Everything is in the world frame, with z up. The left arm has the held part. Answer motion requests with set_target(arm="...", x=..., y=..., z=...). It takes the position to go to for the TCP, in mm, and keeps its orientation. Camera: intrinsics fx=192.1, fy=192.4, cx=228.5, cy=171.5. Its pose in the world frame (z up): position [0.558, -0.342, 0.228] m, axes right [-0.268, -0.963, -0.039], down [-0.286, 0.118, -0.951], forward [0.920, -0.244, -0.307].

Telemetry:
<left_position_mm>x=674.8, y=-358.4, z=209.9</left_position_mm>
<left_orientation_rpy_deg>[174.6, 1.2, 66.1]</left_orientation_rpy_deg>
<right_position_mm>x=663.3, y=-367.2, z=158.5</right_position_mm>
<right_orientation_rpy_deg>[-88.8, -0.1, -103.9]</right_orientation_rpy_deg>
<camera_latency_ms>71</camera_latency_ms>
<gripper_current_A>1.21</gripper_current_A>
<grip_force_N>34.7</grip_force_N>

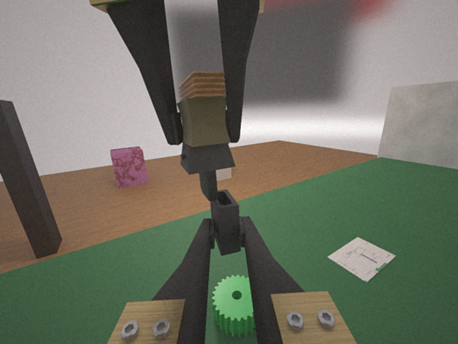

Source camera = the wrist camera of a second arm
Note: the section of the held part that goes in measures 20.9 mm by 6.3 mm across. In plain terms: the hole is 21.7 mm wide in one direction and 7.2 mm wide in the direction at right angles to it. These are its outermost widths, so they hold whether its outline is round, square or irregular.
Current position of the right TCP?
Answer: x=663.3, y=-367.2, z=158.5
